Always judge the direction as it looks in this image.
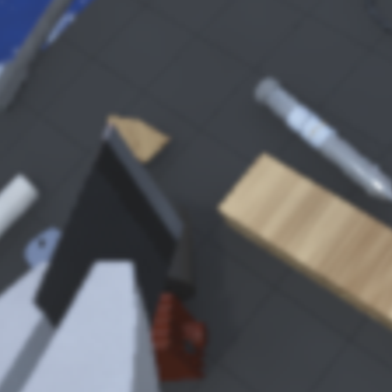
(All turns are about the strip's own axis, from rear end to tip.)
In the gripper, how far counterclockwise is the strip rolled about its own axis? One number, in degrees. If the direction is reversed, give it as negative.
17

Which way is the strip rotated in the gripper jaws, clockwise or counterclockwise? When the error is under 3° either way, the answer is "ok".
Counterclockwise
